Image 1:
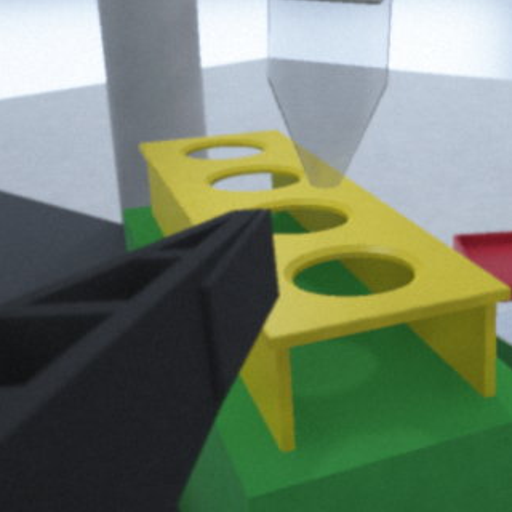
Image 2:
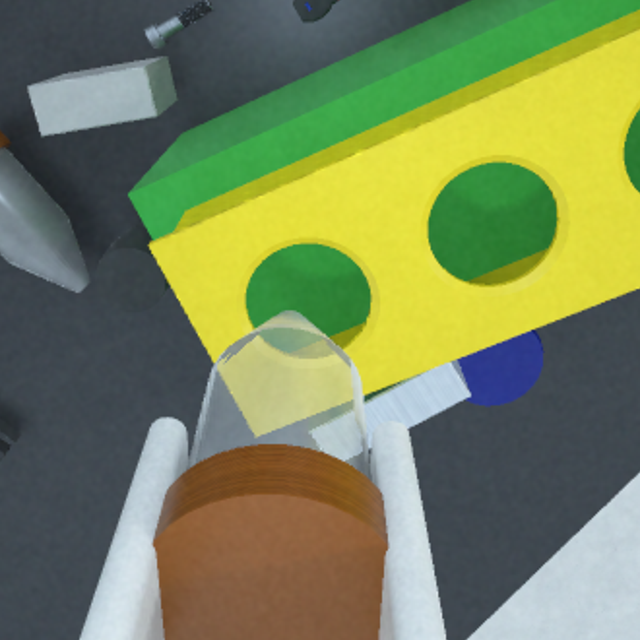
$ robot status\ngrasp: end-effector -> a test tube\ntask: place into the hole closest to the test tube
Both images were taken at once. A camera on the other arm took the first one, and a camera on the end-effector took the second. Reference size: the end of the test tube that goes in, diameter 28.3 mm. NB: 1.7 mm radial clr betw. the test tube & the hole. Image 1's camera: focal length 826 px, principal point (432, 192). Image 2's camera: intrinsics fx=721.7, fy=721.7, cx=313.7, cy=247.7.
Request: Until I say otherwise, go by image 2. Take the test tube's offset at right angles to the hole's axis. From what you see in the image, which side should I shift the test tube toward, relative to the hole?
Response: The right
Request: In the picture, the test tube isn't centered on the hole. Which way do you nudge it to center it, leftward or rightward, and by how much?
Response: Rightward, 4 mm
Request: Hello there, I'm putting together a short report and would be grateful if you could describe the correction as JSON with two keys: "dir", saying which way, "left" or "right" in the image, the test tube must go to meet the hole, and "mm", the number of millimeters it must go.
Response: {"dir": "right", "mm": 4}
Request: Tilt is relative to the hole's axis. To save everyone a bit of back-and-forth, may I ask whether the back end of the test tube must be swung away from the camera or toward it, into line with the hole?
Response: Toward
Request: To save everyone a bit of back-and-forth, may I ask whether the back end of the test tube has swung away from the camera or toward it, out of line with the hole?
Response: Away
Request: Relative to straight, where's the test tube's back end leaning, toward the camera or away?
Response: It's leaning away from the camera.
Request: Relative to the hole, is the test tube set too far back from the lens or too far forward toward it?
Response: Too far forward toward the lens, 6 mm.
